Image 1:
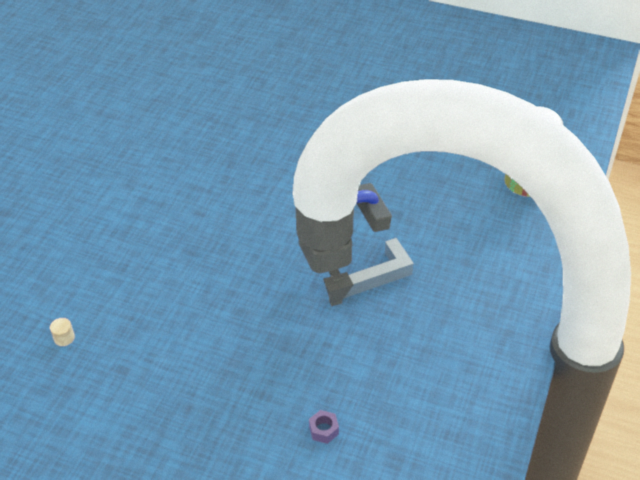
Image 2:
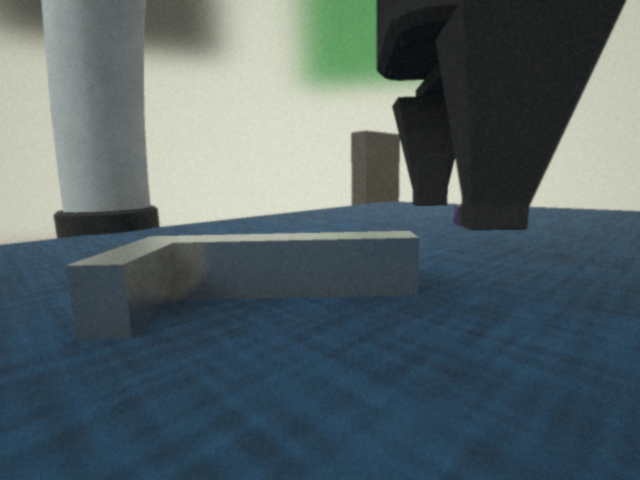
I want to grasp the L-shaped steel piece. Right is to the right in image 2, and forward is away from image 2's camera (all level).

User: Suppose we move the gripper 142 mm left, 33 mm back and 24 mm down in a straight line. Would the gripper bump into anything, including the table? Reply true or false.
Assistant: true
